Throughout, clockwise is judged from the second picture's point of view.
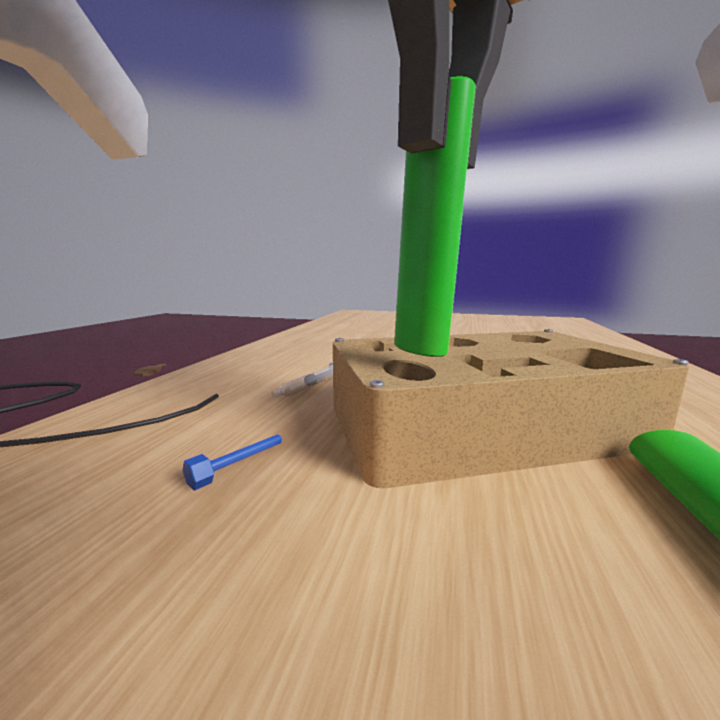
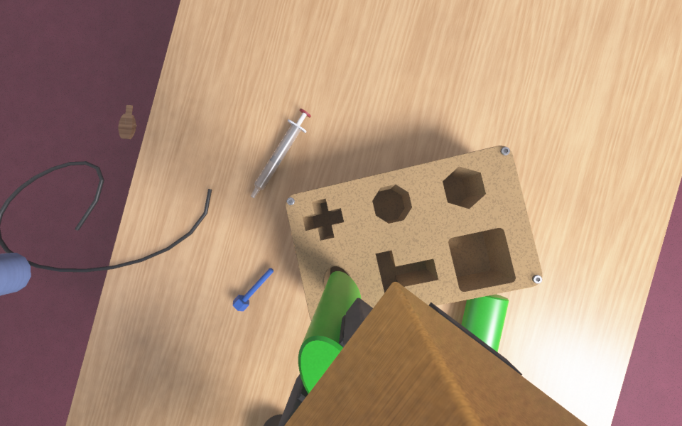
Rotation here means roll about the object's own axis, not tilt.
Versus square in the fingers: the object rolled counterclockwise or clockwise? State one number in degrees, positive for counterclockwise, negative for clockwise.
-22
